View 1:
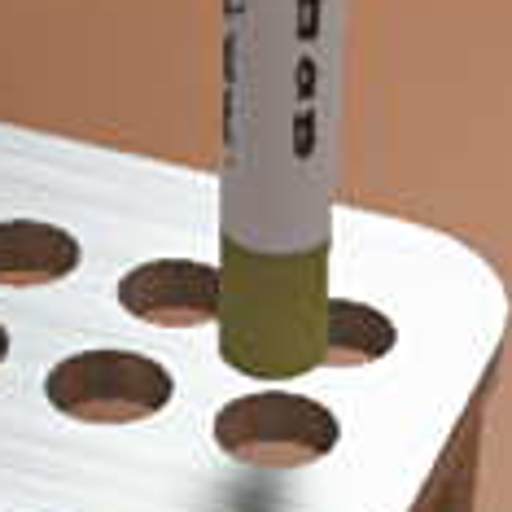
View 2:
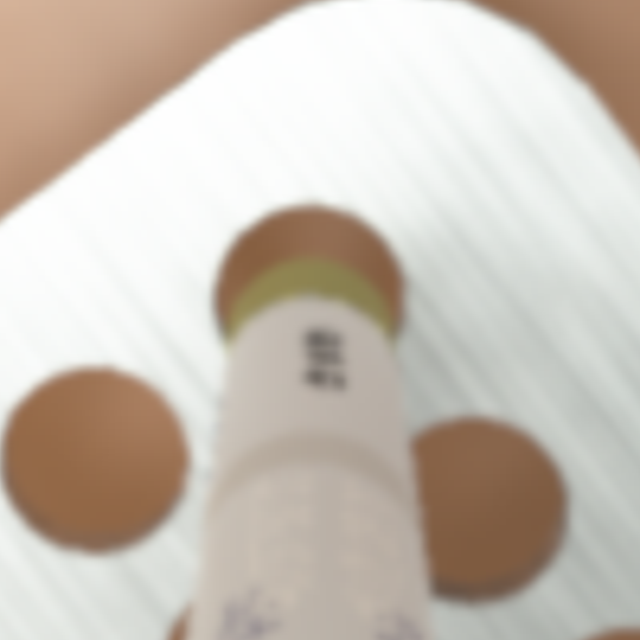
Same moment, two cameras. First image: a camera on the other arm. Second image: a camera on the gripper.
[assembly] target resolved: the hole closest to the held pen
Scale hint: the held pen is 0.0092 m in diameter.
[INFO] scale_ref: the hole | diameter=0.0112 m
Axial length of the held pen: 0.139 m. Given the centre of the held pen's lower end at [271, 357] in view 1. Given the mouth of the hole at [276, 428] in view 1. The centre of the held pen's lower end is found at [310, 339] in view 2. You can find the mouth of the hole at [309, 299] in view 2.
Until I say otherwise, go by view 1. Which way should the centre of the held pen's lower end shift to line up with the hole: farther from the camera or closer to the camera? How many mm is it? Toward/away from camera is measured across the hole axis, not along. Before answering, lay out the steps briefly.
Leading end at [271, 357], hole at [276, 428]
Gap along the axis ≈ 7.0 mm
Pushed straight in, it lands at [269, 422]
Its miss has a component of 6.1 px farther from the camera
Scale that way ≈ 7.1 px/mm
Offset = 6.1 / 7.1 = 0.9 mm
=> Closer, 0.9 mm
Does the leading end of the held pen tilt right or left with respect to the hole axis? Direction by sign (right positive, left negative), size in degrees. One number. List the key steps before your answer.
Leading end at [271, 357]
20 mm back along its center line: [278, 158]
If it were straight, that would be at [278, 158]
The difference has a component of 0.0 px left
At about 12.59 px/mm, that's 0.0 / 12.59 = 0.0 mm
Its rear end leans asin(0.0 / 20) = 0° that way
=> 0
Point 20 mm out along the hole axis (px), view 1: [283, 236]
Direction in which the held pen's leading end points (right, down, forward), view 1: [-0.12, 0.76, 0.63]
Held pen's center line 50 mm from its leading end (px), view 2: [310, 553]
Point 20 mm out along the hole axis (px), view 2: [309, 363]
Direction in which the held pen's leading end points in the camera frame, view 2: [0.00, -0.14, 0.99]
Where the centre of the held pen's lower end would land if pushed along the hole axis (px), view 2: [310, 317]
